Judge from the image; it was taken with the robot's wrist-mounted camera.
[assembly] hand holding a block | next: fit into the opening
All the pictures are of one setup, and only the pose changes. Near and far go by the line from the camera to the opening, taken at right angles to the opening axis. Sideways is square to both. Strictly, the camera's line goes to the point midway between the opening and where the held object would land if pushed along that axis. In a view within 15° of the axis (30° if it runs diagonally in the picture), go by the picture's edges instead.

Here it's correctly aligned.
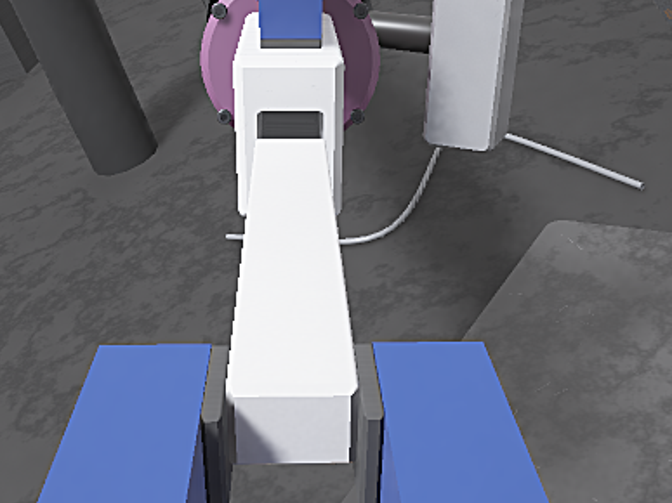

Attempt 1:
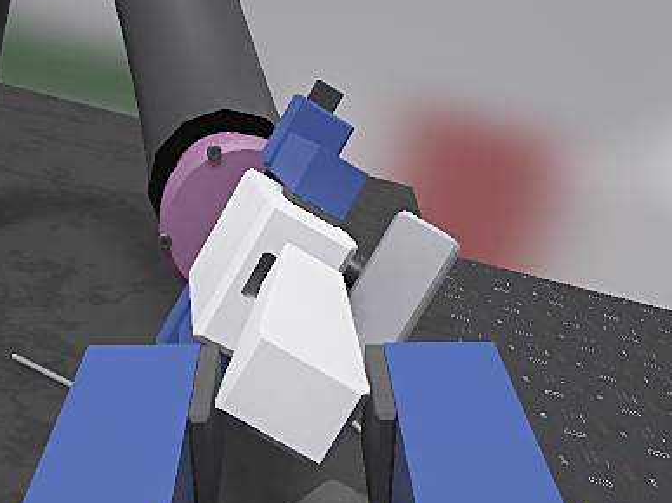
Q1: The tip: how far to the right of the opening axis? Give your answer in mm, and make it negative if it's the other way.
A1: +5.3

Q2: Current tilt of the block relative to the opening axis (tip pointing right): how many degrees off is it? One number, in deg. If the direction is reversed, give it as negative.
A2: +5.8

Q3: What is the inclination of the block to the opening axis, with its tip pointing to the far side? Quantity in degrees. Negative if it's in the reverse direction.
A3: +9.6

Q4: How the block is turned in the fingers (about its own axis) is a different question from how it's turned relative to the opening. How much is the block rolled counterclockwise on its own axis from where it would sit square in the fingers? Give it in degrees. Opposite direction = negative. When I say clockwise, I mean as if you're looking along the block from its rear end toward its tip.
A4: -30.7

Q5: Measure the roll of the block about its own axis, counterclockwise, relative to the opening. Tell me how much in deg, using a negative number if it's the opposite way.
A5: -0.3
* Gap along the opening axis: 12.2 mm

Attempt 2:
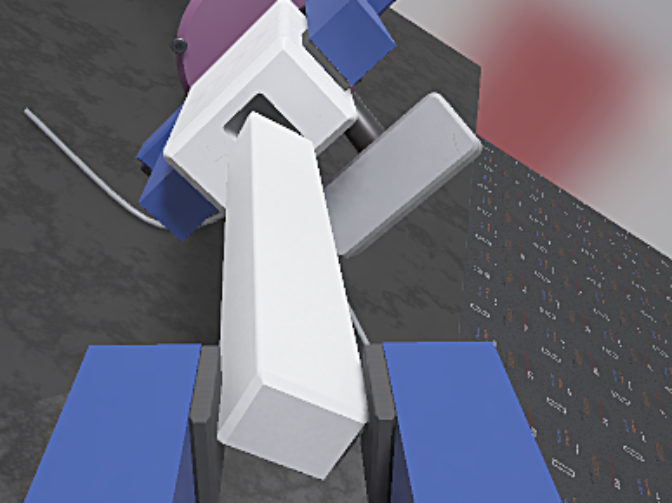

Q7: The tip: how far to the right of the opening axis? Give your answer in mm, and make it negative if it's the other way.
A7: +1.4

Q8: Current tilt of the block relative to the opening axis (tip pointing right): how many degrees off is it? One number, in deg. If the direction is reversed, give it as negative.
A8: -3.0

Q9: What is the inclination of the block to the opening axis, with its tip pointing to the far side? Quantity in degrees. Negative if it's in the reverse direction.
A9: -2.3

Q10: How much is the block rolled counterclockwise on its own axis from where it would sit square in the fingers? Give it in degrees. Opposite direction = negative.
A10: -29.0

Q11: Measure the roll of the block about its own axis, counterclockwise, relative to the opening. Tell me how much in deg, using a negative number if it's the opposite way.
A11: +17.9
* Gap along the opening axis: 12.0 mm

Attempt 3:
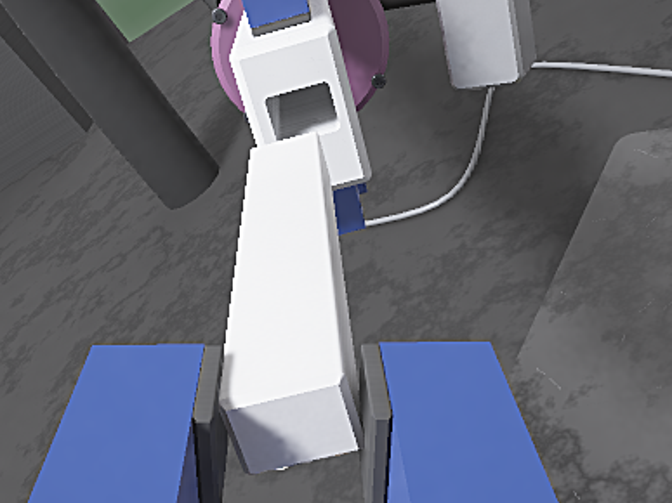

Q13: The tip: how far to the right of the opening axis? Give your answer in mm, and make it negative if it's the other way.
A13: -3.0

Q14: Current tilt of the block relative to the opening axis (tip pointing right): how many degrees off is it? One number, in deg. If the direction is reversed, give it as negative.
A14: 0.0

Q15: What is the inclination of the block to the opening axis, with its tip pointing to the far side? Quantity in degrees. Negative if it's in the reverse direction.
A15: 0.0

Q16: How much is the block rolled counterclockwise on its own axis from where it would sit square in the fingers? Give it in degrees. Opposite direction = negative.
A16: +15.4

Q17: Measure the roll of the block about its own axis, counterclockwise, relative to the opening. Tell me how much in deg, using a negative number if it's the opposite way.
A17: -0.1
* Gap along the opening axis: 22.7 mm
